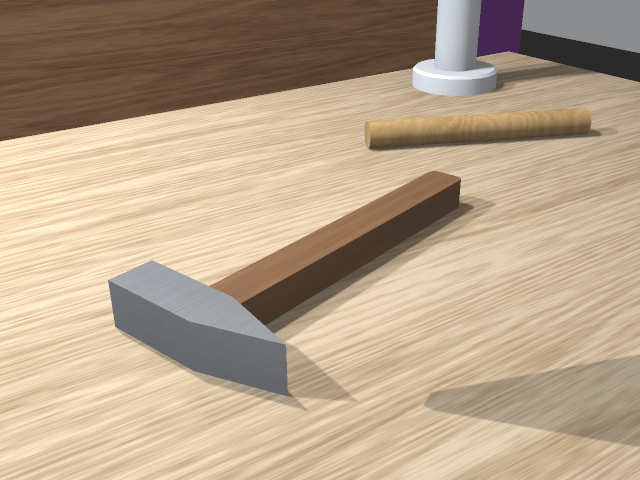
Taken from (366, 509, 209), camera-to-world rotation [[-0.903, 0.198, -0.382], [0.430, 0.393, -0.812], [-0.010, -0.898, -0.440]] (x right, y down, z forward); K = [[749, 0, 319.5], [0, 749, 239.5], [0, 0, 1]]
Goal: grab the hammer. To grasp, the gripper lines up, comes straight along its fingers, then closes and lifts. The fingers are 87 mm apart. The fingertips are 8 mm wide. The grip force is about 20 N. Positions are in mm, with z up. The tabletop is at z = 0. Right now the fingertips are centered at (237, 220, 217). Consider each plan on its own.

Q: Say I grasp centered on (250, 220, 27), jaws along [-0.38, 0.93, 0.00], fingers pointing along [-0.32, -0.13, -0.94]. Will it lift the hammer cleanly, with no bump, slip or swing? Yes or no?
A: No

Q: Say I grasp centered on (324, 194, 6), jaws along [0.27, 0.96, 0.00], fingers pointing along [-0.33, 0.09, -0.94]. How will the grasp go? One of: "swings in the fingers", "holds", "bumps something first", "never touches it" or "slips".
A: slips
